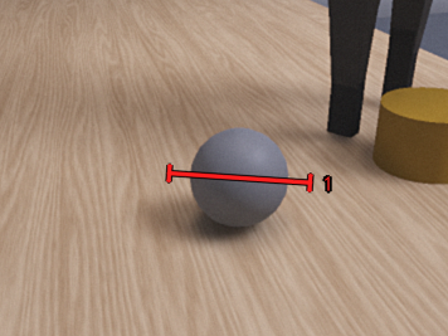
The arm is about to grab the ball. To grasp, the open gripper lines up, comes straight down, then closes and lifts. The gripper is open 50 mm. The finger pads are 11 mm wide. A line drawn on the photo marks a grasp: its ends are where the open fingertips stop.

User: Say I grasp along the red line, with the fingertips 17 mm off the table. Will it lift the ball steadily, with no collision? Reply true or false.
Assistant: true
